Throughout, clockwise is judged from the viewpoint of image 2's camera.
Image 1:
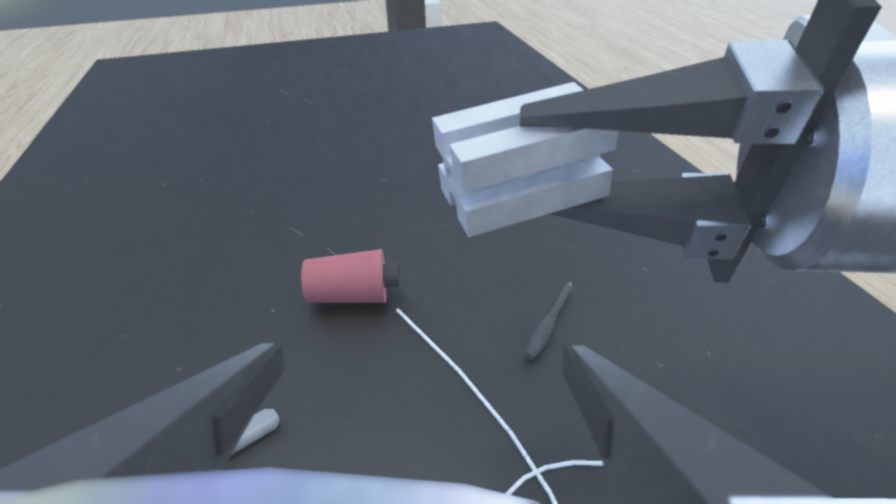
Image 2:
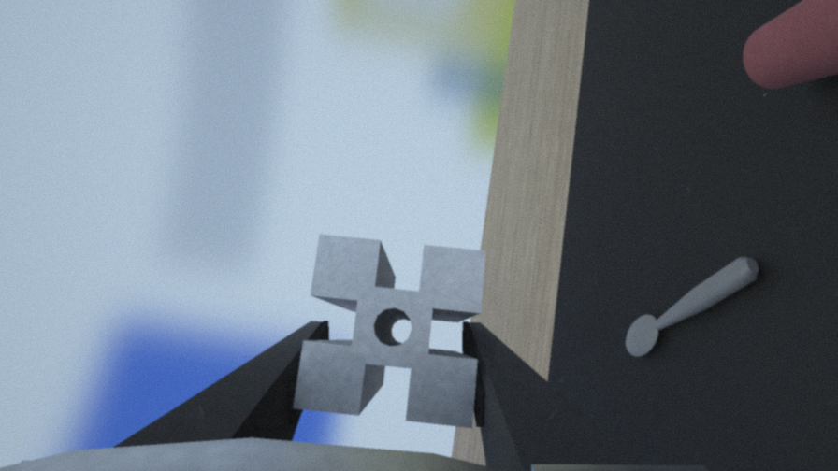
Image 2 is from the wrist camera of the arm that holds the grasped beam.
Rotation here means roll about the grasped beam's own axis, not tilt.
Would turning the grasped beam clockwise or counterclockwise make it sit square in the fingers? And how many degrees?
counterclockwise, 5.6 degrees
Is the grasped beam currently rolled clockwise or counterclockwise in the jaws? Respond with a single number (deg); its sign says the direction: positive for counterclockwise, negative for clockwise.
-5.6
